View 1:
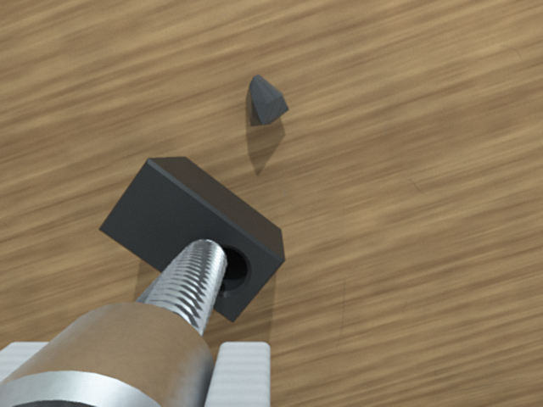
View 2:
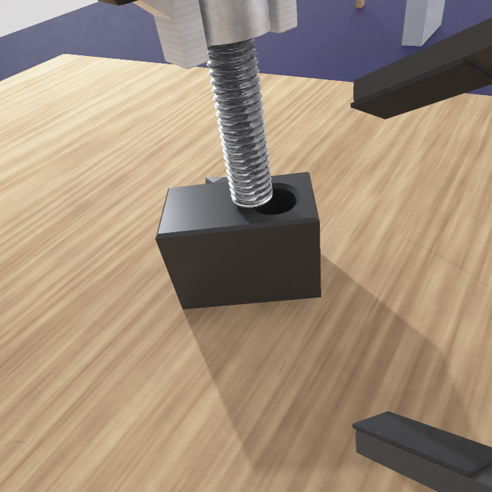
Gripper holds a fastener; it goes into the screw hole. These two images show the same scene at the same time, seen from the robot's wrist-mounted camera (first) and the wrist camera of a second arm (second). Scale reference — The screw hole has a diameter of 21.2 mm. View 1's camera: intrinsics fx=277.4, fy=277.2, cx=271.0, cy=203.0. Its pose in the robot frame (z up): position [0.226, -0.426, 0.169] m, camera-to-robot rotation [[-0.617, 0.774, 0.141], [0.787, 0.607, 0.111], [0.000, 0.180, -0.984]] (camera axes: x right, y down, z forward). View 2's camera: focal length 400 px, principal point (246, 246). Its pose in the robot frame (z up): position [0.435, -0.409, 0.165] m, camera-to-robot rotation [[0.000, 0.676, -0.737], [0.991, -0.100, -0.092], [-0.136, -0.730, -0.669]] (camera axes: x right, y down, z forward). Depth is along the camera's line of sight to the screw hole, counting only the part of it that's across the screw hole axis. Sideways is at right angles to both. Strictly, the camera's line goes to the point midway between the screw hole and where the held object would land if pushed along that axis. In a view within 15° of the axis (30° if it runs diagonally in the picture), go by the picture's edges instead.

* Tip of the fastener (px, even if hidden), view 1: (204, 260)
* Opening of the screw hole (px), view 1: (223, 271)
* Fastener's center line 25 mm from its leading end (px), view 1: (190, 283)
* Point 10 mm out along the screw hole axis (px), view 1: (219, 281)
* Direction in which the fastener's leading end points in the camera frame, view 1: [-0.05, -0.12, 0.99]
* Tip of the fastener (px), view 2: (252, 197)
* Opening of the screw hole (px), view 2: (273, 198)
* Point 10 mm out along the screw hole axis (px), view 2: (271, 180)
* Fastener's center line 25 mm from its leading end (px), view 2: (245, 148)
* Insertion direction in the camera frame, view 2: [0.14, 0.73, 0.67]
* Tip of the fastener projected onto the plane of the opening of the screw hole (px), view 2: (253, 200)
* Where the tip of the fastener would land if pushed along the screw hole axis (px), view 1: (205, 258)
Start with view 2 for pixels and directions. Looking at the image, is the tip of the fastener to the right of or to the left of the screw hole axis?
Left
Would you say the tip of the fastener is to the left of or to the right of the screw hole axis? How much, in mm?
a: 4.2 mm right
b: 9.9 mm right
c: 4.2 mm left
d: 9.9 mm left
d
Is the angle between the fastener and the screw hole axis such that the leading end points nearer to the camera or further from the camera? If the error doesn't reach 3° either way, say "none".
Nearer
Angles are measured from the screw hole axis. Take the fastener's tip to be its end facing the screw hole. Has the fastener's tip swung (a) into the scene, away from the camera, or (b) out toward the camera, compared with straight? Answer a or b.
b
